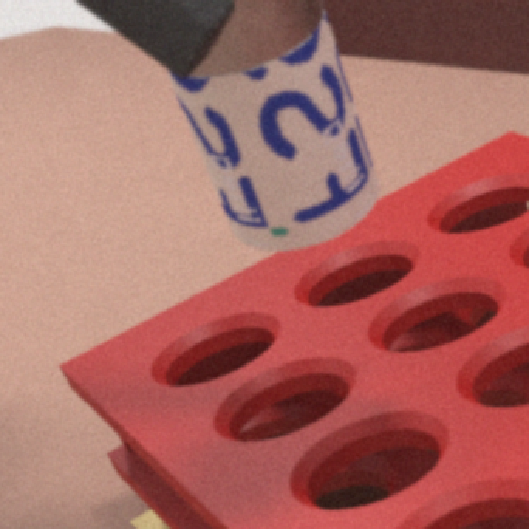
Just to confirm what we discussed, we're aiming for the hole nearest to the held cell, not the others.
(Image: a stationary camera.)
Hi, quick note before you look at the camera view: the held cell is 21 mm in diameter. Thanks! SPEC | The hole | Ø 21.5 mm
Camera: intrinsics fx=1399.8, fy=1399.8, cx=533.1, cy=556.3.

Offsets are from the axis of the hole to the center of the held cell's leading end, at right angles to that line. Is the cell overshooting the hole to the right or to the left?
right
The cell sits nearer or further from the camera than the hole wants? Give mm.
Further, 2 mm.
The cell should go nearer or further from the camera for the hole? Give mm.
Nearer, 2 mm.
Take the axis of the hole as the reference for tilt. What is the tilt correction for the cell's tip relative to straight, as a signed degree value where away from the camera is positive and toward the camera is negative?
-11°
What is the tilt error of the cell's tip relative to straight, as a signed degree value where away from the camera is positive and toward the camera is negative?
+11°
